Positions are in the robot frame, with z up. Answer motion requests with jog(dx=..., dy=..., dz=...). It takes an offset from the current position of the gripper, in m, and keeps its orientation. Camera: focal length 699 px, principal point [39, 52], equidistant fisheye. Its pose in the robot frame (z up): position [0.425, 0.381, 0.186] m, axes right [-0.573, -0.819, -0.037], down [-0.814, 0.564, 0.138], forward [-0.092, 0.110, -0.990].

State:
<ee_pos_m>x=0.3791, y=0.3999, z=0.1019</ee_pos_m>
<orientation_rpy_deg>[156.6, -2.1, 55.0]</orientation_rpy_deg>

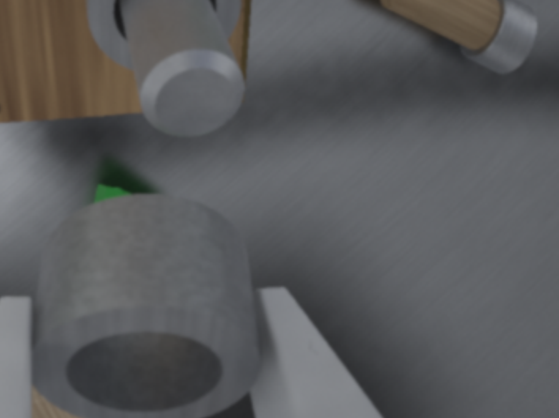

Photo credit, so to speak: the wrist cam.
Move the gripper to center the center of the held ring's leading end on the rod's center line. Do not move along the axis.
jog(dx=0.0066, dy=-0.0154, dz=0.0059)
